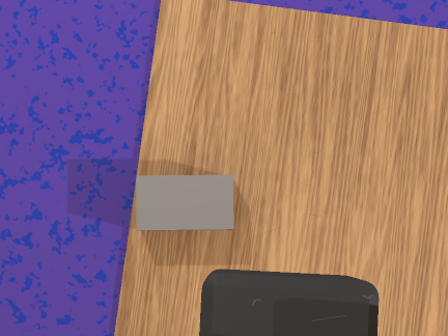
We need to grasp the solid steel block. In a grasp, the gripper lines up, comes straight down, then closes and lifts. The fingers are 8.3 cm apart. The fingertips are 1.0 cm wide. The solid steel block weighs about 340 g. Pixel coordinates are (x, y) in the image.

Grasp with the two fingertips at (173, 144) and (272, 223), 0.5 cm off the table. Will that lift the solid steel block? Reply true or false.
false
